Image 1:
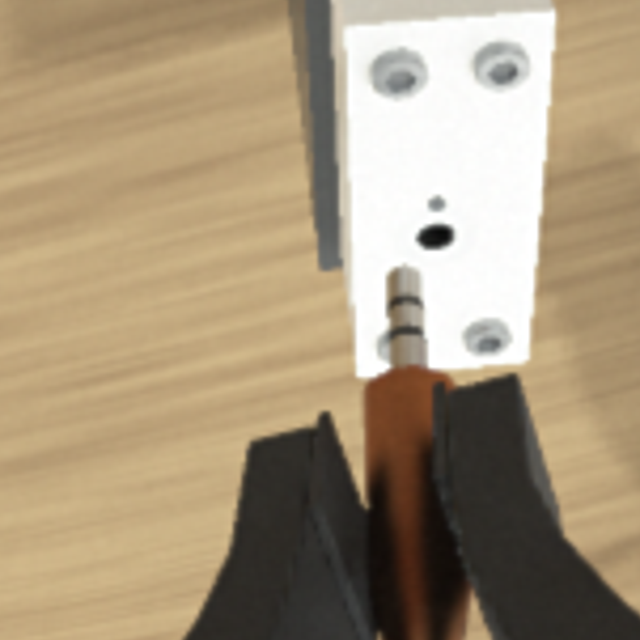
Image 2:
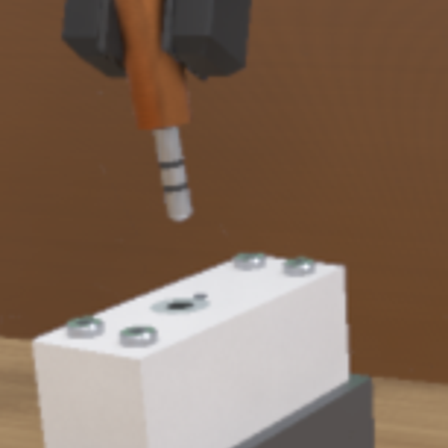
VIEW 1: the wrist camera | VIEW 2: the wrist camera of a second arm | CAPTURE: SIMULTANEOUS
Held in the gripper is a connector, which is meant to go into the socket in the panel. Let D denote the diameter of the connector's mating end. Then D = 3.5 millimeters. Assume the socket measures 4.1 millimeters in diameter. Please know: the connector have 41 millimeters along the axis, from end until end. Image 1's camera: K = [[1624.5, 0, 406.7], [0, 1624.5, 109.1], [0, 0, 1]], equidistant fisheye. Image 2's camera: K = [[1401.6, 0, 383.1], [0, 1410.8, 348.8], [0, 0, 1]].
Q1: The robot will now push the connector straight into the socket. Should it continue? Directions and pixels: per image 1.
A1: No. Tilt the connector's back end 5 degrees right, pivoting on its tip. Shift the connector 4 mm right and 8 mm away from the camera. Then push it straight in.
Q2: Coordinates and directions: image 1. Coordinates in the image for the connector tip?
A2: [403, 272]
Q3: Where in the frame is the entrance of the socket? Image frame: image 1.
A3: [436, 236]
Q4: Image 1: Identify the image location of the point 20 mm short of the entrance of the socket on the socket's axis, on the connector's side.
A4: [464, 390]
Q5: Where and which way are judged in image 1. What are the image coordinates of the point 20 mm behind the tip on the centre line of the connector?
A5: [412, 450]
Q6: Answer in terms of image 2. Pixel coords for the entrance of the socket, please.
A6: [180, 306]
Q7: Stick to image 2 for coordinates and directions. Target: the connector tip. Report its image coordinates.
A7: [180, 217]
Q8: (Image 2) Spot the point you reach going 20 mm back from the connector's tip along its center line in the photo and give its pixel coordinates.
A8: [157, 82]
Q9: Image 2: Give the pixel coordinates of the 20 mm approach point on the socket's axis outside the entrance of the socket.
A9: [168, 169]
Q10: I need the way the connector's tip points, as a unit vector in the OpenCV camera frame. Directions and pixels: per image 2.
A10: [0.13, 0.95, 0.30]
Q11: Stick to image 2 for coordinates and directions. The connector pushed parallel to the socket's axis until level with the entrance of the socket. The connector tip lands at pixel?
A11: [186, 289]
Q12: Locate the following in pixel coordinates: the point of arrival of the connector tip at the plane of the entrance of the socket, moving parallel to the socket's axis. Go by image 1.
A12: [390, 188]
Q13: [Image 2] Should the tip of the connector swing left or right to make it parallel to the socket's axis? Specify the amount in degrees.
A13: Left, 5 degrees
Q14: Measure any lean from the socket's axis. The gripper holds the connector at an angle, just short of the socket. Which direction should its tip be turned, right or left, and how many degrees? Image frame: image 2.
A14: Left, 5 degrees
